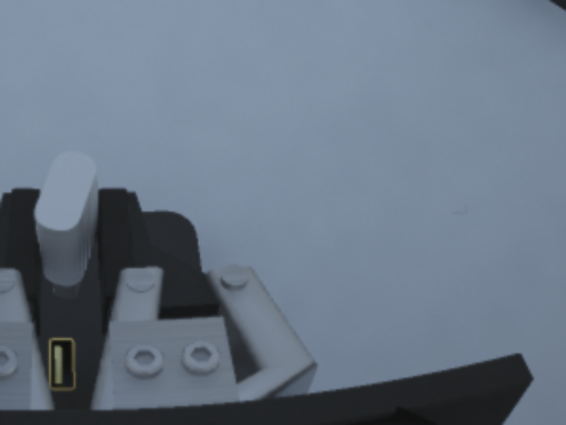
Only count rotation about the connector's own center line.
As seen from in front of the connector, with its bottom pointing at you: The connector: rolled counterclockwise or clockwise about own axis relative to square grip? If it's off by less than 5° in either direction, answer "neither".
Counterclockwise
